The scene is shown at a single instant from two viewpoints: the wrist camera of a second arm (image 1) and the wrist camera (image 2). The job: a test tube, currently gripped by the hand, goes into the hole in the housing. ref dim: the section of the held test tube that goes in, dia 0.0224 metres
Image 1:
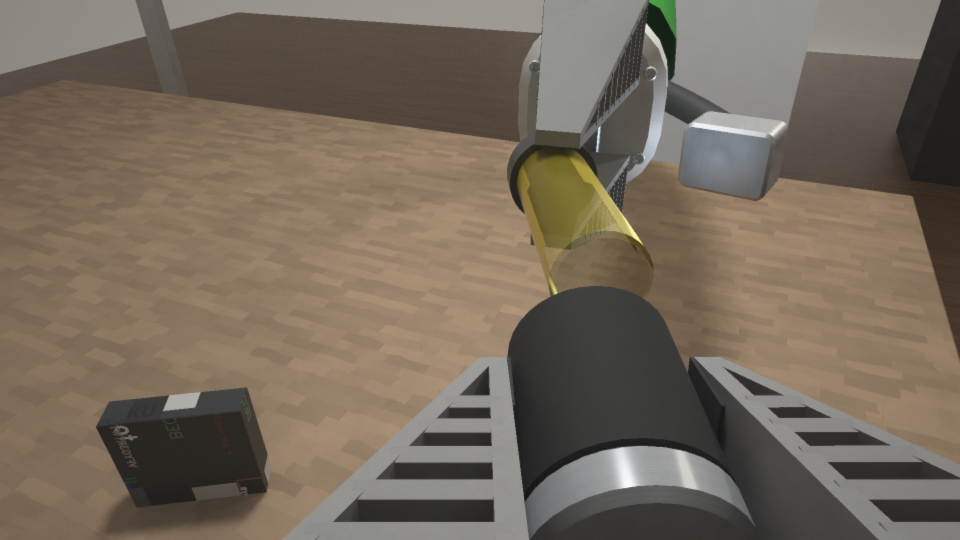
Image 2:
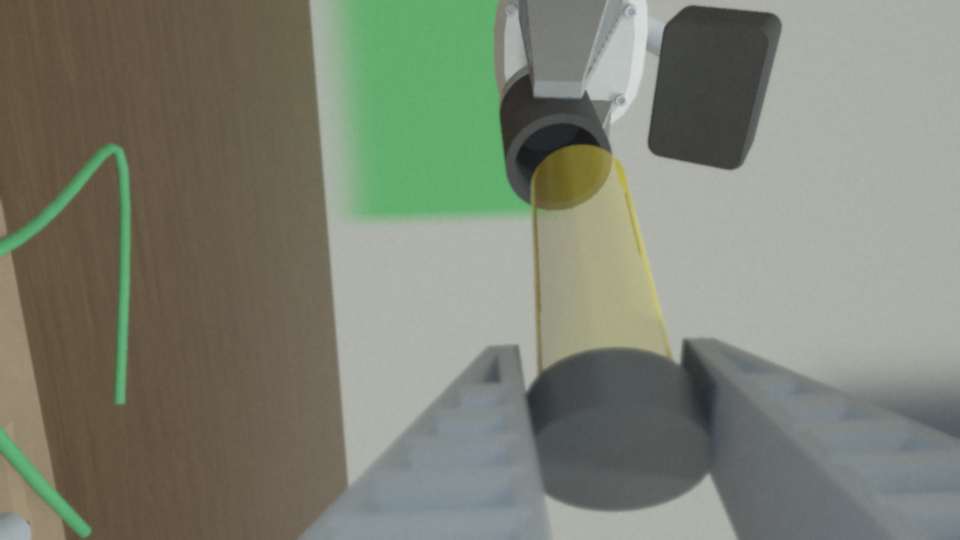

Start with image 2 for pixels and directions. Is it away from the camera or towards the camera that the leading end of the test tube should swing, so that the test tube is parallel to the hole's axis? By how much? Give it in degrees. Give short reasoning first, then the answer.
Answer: Leading end at (577, 185)
50 mm back along its center line: (599, 336)
If it were straight, that would be at (620, 325)
The difference has a component of 6.0 px away from the camera
At about 4.17 px/mm, that's 6.0 / 4.17 = 1.4 mm
Its back end leans asin(1.4 / 50) = 2° that way, so its leading end points towards the camera
Answer: Away, 2°

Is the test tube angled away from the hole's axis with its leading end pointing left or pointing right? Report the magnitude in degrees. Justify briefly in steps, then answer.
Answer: Leading end at (577, 185)
50 mm back along its center line: (599, 336)
If it were straight, that would be at (620, 325)
The difference has a component of 23.5 px left
At about 5.81 px/mm, that's 23.5 / 5.81 = 4.0 mm
Its back end leans asin(4.0 / 50) = 5° that way, so its leading end points right
Answer: Right, 5°

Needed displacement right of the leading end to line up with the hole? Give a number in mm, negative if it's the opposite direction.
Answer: -3.2

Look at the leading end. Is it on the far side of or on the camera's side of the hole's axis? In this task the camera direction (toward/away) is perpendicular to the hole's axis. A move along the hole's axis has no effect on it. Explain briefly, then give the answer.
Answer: Image 2: leading end at (577, 185), hole at (558, 164)
Image 1: leading end at (602, 281), hole at (588, 354)
Let g be the gap along the axis, d the offset away from image 2's camera, and s the offset to the right in image 2
s ≈ 3.2 mm
In image 2 it looks 5.9 mm out along the axis: 0.47 g + 0.88 d - 0.02 s = 5.9
In image 1 it looks 6.3 mm across the axis (right is positive): -0.84 d + 0.54 s = 6.3
Solving: g = 22.9 mm, d = -5.4 mm
Answer: Camera's side
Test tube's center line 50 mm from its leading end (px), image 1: (562, 199)
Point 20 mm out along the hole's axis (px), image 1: (574, 294)
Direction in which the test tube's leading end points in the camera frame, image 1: [0.05, 0.45, -0.89]
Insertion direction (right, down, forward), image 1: [0.00, 0.51, -0.86]
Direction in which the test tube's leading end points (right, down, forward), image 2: [0.04, -0.64, 0.77]
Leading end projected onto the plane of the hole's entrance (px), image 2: (565, 143)
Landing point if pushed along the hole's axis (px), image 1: (623, 348)
